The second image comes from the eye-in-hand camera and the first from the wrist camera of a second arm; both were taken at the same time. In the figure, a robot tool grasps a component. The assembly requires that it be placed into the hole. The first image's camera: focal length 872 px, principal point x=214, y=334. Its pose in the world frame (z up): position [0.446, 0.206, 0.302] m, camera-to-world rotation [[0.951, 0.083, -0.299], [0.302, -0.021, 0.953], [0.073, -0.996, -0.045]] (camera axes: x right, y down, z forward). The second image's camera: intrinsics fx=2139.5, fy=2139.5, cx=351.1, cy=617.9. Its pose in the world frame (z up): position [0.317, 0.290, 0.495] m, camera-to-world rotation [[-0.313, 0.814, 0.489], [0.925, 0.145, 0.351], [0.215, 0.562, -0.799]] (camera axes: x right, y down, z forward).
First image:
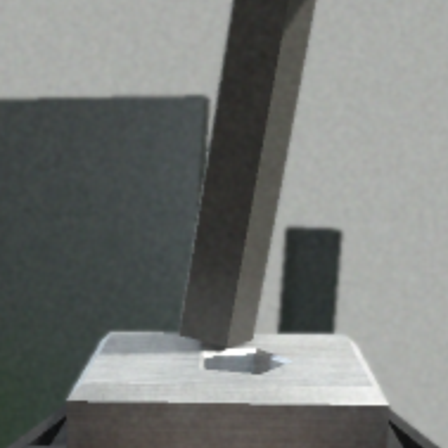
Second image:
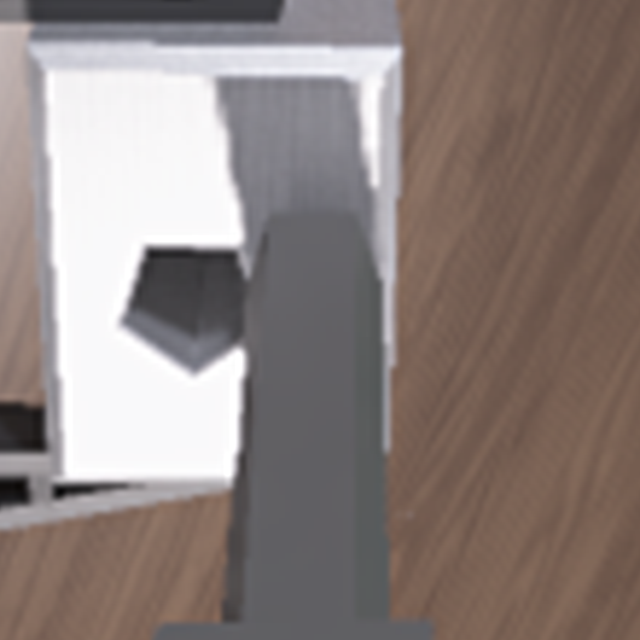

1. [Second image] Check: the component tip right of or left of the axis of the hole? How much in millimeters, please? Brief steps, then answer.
Leading end at x=314, y=264, hole at x=192, y=305
Gap along the axis ≈ 1.3 mm
Pushed straight in, it lands at x=314, y=260
Its miss has a component of 120.1 px right
Scale that way ≈ 9.49 px/mm
Offset = 120.1 / 9.49 = 12.7 mm
Answer: Right, 12.7 mm

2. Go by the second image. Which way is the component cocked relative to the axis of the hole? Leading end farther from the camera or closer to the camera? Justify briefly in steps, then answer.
If it were straight, the component would be seen about 22° from end-on
It's seen about 31° from end-on
Its back end leans 31 - 22 = 9° farther from the camera, so its leading end points closer to the camera
Answer: Closer

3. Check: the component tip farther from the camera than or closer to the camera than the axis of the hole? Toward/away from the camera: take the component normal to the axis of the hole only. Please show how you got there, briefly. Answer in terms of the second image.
The second image: leading end at x=314, y=264, hole at x=192, y=305
The first image: leading end at x=212, y=334, hole at x=241, y=360
Let g be the gap along the axis, d the offset away from the second image's camera, and s the offset to the right in the second image
s ≈ 12.7 mm
In the second image it looks -5.8 mm out along the axis: 0.39 g + 0.92 d - 0.06 s = -5.8
In the first image it looks 4.8 mm out along the axis: 0.96 g - 0.01 d + 0.27 s = 4.8
Solving: g = 1.4 mm, d = -6.1 mm
Answer: Closer

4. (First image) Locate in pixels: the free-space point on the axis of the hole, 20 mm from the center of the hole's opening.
x=243, y=243

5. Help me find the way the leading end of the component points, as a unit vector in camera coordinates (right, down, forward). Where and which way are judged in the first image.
[-0.17, 0.95, 0.26]

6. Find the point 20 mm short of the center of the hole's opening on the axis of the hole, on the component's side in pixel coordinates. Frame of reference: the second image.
x=182, y=385

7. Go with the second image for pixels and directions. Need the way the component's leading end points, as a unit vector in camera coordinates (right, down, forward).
[0.00, -0.65, 0.76]

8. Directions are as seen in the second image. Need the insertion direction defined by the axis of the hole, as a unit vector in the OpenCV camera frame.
[-0.02, -0.52, 0.85]

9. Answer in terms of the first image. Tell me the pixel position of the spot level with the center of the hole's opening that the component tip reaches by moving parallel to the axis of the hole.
x=212, y=341

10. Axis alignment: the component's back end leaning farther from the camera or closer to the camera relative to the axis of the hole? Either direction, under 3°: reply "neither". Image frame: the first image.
neither

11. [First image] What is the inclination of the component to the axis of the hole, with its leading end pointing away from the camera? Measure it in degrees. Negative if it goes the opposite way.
1

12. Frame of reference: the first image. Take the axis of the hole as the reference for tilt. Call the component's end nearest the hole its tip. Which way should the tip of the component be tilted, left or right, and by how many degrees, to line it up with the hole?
Right, 9 degrees

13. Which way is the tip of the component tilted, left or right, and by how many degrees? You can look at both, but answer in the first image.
Left, 9 degrees
